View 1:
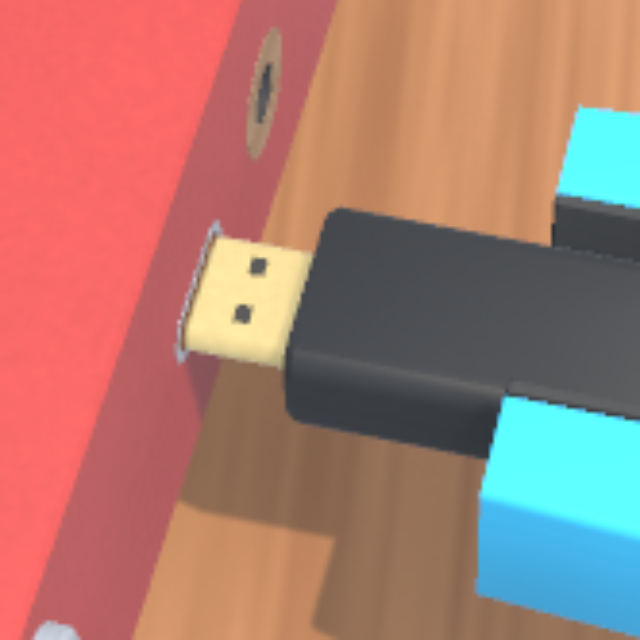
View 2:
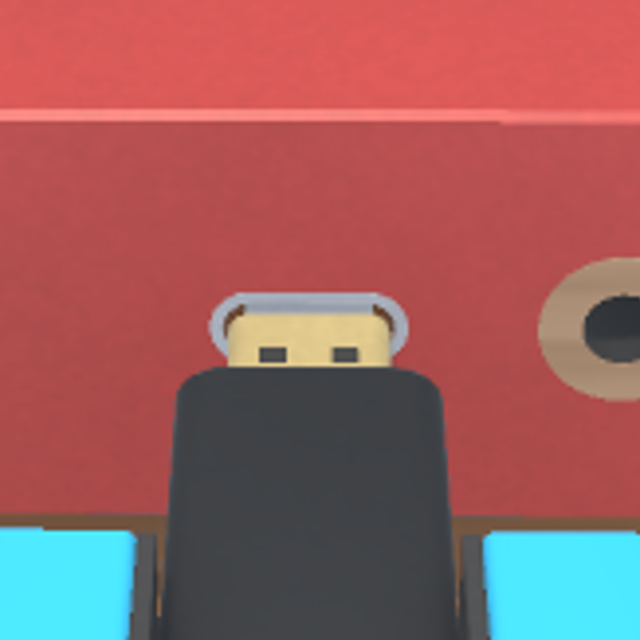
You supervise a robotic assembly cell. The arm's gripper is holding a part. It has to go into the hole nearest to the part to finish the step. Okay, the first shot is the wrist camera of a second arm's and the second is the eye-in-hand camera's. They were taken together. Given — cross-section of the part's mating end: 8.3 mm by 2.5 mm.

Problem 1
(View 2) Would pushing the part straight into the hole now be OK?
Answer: Yes. It's lined up and straight, so slide it straight in.
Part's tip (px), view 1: (200, 291)
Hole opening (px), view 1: (198, 291)
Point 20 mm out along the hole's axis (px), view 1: (509, 350)
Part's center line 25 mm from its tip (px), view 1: (590, 366)
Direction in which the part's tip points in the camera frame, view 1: [-0.97, -0.19, 0.12]
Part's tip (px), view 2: (309, 330)
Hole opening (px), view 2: (309, 327)
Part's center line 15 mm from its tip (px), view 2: (309, 557)
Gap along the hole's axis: 0.2 mm
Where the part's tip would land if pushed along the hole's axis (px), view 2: (309, 328)
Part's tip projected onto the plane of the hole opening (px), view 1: (198, 291)
